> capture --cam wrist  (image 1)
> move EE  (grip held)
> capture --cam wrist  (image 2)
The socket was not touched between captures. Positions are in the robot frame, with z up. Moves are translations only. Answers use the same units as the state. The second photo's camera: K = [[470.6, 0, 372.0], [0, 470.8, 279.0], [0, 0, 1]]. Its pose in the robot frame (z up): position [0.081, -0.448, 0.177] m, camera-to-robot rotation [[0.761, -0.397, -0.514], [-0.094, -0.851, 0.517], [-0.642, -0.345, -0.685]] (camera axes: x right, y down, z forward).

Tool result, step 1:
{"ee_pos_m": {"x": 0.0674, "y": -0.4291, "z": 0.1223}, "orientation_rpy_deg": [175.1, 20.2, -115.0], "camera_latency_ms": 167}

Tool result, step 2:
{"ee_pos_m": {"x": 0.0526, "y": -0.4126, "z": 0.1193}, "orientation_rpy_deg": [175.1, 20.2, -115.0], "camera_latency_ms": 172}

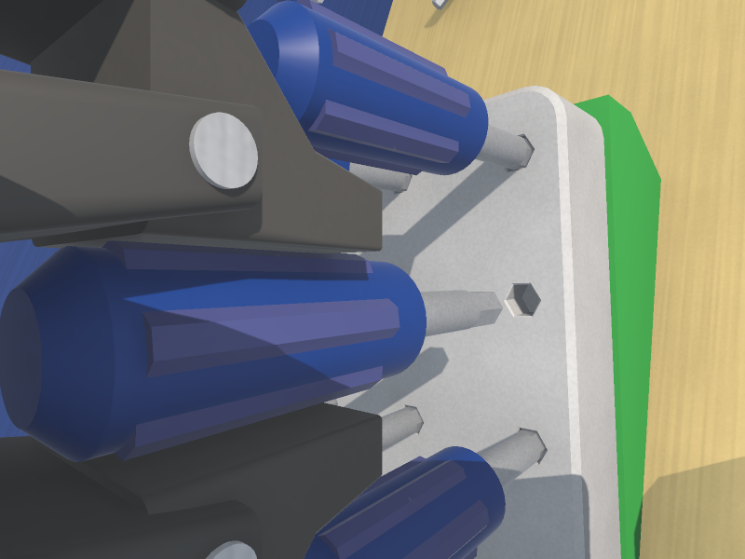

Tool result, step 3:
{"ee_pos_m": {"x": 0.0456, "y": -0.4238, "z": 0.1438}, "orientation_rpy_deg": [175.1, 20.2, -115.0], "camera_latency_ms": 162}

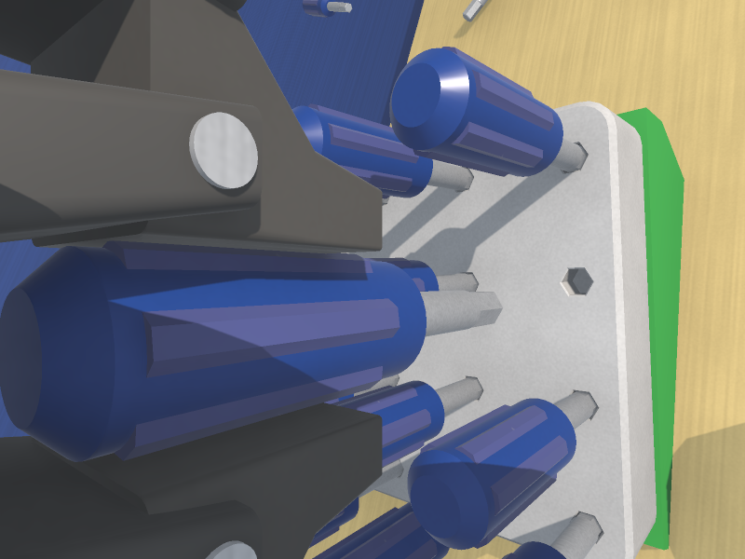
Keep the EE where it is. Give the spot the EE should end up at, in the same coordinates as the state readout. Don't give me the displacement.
{"x": 0.0456, "y": -0.4238, "z": 0.1438}
